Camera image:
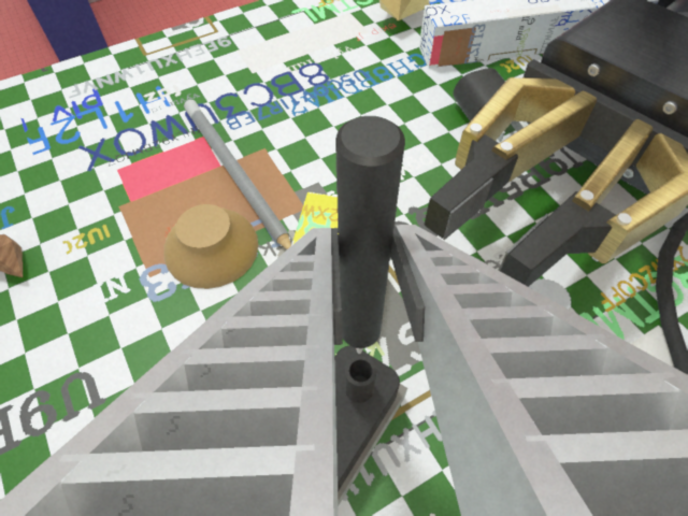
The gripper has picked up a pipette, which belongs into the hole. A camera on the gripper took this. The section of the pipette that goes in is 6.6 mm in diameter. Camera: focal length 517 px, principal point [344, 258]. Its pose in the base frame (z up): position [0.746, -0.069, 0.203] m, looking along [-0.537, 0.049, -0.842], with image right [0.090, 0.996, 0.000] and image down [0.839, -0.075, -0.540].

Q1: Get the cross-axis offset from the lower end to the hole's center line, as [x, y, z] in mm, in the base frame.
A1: [3.4, 0.3, 0.0]
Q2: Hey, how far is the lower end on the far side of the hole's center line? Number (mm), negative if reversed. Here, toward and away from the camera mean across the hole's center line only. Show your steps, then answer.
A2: Lower end at [359, 351], hole at [360, 370]
Gap along the axis ≈ 8.1 mm
Pushed straight in, it lands at [358, 361]
Its miss has a component of 9.5 px away from the camera
Scale that way ≈ 2.89 px/mm
Offset = 9.5 / 2.89 = 3.3 mm
Answer: +3.3
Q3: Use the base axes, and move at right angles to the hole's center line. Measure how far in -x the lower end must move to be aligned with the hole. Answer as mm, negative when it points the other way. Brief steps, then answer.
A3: Move right ≈ 0.9 mm, along [0.17, 0.98, 0.00]
Move away from the camera ≈ -3.3 mm, along [-0.98, 0.17, 0.00]
x: 0.9 × 0.17 + -3.3 × -0.98 = 3.4 mm
Answer: -3.4
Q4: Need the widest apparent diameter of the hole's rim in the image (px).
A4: 23 px
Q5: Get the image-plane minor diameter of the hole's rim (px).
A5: 22 px
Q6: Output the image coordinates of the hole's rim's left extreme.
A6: [349, 369]
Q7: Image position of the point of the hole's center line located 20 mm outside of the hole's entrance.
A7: [362, 346]
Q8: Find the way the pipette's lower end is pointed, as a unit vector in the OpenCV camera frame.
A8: [0.01, 0.54, 0.84]
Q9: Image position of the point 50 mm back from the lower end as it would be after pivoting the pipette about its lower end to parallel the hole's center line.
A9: [364, 270]
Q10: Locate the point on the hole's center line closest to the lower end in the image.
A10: [361, 361]
